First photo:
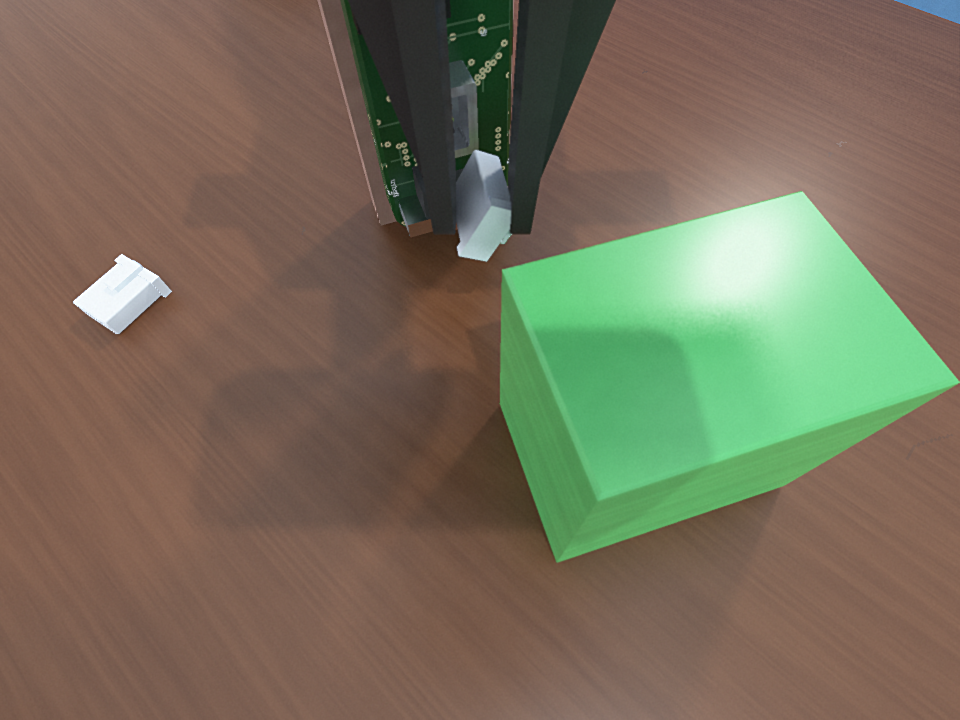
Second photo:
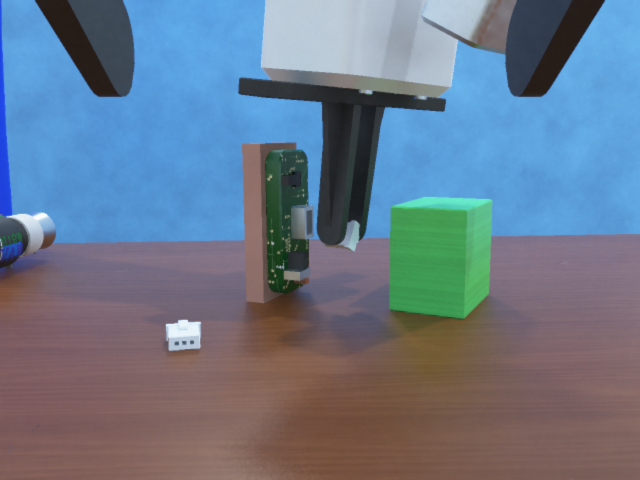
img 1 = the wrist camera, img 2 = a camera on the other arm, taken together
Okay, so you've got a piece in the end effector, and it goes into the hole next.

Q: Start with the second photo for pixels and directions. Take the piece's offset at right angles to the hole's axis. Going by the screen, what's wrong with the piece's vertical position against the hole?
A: It's low
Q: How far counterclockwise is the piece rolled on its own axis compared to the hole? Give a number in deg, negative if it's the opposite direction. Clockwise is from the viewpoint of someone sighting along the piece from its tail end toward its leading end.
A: -29
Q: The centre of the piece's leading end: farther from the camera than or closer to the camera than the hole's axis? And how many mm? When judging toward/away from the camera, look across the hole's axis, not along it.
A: 1.3 mm farther
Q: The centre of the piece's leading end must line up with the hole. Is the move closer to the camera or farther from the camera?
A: Closer
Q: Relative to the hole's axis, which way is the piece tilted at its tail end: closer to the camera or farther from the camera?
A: Closer
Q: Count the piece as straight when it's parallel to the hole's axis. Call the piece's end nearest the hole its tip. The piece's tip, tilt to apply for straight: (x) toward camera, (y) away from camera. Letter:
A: x
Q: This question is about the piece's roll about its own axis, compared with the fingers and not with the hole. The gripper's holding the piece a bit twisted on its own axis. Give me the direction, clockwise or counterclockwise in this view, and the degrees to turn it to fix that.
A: Counterclockwise, 27°
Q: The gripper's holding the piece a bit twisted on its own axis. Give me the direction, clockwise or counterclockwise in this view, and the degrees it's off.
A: Clockwise, 27°
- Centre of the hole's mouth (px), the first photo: [454, 125]
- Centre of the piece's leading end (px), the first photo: [473, 175]
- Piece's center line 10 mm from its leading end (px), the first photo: [484, 216]
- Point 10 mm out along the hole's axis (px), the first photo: [472, 162]
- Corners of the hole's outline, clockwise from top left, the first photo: [437, 101], [467, 94], [469, 146], [442, 153]
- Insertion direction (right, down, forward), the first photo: [-0.33, -0.82, 0.46]
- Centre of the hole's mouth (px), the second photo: [309, 222]
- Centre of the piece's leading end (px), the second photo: [326, 233]
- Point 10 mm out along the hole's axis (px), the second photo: [330, 223]
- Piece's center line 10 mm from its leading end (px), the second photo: [346, 235]
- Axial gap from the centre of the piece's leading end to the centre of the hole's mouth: 8.2 mm
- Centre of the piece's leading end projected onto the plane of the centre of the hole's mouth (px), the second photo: [310, 232]
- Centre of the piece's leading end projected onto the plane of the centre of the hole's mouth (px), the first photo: [459, 145]
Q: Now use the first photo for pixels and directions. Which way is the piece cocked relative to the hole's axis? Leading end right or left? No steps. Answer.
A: Right
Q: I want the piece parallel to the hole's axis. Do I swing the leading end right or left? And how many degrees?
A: 8° left
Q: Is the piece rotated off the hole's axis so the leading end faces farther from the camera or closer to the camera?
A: Farther
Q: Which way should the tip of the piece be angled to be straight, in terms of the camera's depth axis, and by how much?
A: Toward the camera, 3°
